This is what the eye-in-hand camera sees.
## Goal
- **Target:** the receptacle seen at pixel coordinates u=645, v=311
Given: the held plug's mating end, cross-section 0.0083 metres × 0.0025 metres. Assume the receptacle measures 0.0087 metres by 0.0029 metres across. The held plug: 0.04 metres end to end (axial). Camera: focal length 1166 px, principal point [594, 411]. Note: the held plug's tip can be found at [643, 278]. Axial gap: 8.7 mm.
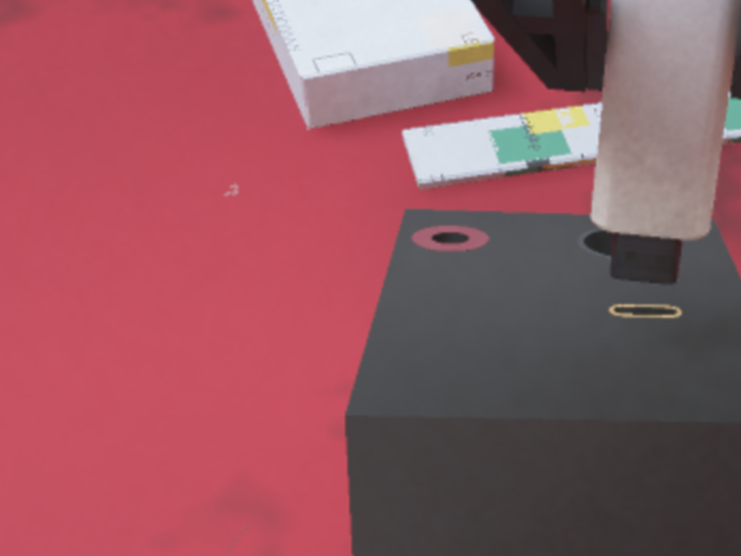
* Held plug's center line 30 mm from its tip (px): [673, 24]
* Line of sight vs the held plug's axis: 66.7°
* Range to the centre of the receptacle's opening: 15.6 cm
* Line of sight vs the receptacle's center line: 67.9°
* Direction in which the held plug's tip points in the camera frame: [-0.09, 0.86, 0.50]
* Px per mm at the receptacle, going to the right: 7.5
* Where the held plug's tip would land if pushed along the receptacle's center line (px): [638, 344]
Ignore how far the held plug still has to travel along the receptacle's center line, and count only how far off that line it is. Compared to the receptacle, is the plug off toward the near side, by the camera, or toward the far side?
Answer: Toward the near side, 11 mm.
